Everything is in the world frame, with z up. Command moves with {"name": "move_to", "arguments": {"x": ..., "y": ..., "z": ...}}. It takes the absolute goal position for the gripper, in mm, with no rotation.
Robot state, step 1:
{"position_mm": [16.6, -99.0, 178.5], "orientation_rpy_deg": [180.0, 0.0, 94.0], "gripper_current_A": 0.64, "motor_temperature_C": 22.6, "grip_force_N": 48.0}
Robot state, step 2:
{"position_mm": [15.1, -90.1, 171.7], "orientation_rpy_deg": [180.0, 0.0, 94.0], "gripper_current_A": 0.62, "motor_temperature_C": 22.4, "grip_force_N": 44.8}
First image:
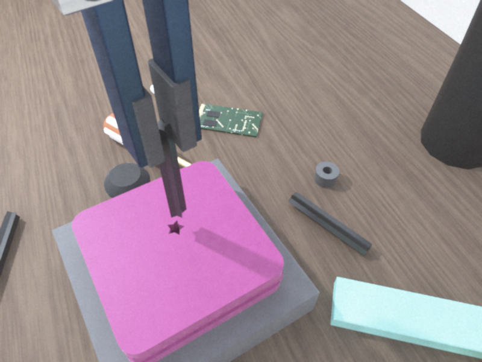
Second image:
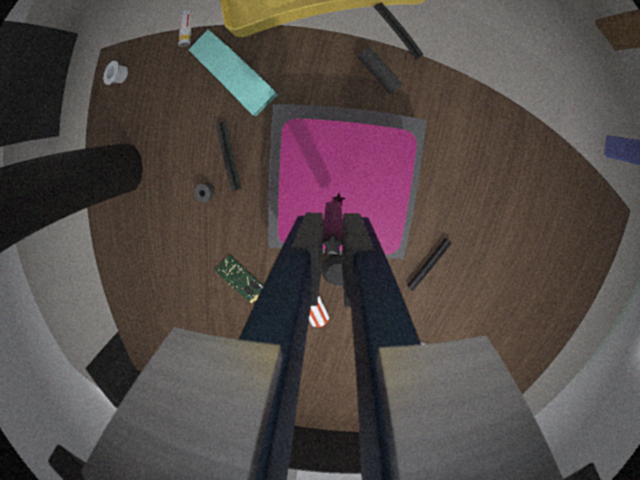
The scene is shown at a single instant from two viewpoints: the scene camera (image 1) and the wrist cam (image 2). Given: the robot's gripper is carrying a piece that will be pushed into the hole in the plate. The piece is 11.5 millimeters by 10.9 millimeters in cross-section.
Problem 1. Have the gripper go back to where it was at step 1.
{"name": "move_to", "arguments": {"x": 16.6, "y": -99.0, "z": 178.5}}
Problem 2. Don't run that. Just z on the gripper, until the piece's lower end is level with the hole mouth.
{"name": "move_to", "arguments": {"x": 15.1, "y": -90.1, "z": 157.1}}
